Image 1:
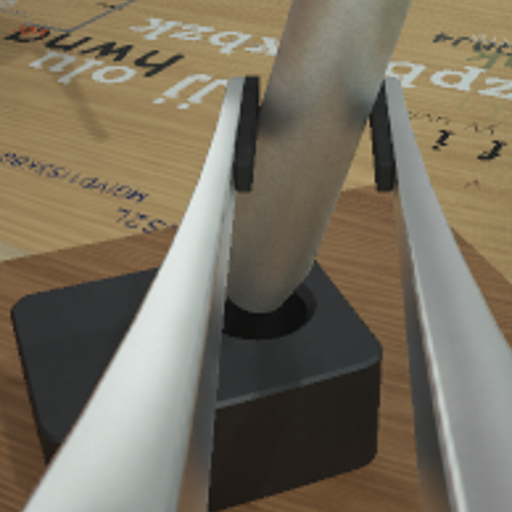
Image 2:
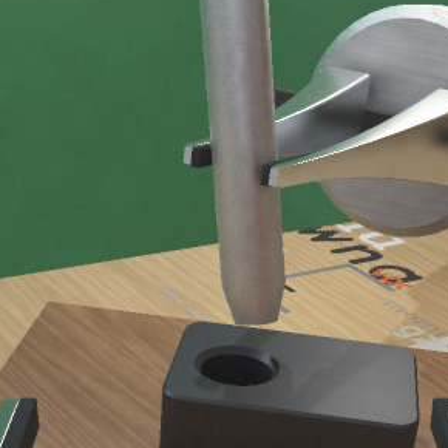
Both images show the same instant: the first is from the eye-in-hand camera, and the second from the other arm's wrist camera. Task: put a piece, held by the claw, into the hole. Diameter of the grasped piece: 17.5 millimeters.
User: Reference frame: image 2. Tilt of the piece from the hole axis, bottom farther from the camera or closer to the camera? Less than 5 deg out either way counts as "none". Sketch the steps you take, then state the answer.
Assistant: If it were straight, the piece would be seen about 65° from end-on
It's seen about 81° from end-on
Its rear end leans 81 - 65 = 16° farther from the camera, so its bottom points closer to the camera
Answer: closer
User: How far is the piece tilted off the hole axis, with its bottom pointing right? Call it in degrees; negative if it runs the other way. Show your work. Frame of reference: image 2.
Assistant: Bottom at (256, 321)
50 mm back along its center line: (243, 134)
If it were straight, that would be at (274, 141)
The difference has a component of 32.1 px left
At about 3.87 px/mm, that's 32.1 / 3.87 = 8.3 mm
Its rear end leans asin(8.3 / 50) = 10° that way, so its bottom points right
Answer: 10
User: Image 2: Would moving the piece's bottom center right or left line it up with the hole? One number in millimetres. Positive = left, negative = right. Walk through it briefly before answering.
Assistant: Bottom at (256, 321), hole at (237, 365)
Gap along the axis ≈ 10.0 mm
Pushed straight in, it lands at (253, 353)
Its miss has a component of 14.8 px right
Scale that way ≈ 3.6 px/mm
Offset = 14.8 / 3.6 = 4.1 mm
Answer: 4.1
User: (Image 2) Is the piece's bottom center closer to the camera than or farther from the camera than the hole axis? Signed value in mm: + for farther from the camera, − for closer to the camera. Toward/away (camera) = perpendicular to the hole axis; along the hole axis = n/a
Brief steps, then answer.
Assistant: Image 2: bottom at (256, 321), hole at (237, 365)
Image 1: bottom at (254, 290), hole at (258, 304)
Let g be the gap along the axis, d the offset away from image 2's camera, and s the offset to the right in image 2
s ≈ 4.1 mm
In image 2 it looks 12.4 mm out along the axis: 0.89 g + 0.46 d = 12.4
In image 1 it looks 2.8 mm out along the axis: 0.8 g - 0.55 d - 0.23 s = 2.8
Solving: g = 10.0 mm, d = 7.7 mm
Answer: 7.7
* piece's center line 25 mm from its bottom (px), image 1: (287, 193)
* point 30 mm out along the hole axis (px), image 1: (254, 176)
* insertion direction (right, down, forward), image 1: [0.00, 0.91, 0.41]
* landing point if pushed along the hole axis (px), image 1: (256, 330)
